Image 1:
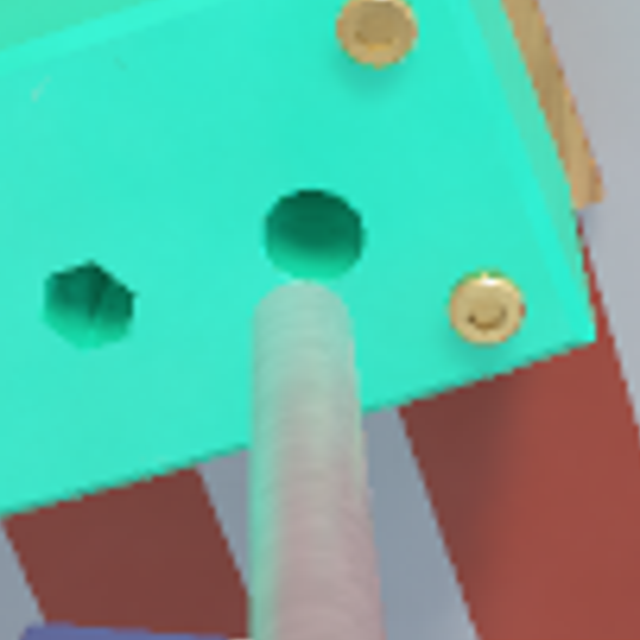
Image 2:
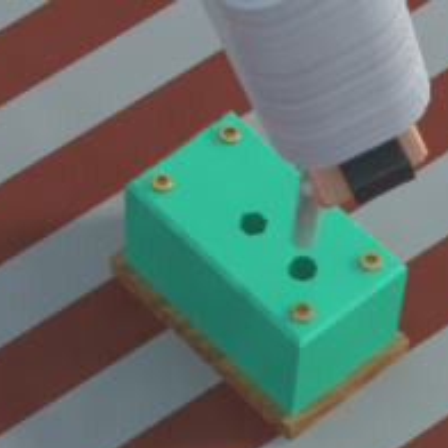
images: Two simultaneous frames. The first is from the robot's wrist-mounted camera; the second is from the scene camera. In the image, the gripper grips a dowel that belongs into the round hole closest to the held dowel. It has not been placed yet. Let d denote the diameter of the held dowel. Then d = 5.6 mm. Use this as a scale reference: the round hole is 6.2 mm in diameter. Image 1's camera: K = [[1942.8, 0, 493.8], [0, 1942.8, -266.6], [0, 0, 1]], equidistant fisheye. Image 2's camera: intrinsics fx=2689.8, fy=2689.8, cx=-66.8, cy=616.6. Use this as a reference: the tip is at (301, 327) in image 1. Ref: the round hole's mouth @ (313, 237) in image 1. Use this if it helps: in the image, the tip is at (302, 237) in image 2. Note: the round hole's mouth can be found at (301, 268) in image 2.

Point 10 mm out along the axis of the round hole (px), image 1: (302, 308)
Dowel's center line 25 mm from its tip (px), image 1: (314, 575)
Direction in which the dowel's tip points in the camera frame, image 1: [-0.11, -0.16, 0.98]
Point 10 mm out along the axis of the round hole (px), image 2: (305, 240)
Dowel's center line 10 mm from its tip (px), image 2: (307, 211)
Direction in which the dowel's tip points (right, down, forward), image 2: [0.03, 0.39, 0.92]
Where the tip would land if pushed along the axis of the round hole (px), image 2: (299, 268)
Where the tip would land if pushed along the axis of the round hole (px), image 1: (312, 247)
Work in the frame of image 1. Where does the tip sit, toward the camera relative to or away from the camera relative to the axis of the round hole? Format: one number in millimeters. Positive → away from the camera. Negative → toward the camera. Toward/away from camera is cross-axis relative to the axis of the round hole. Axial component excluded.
1
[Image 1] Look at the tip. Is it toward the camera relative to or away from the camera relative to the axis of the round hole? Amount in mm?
Away, 1 mm
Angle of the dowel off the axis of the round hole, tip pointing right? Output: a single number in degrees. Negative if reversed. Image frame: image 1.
-5
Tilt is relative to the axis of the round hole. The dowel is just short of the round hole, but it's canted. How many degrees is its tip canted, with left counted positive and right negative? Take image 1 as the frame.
+5°
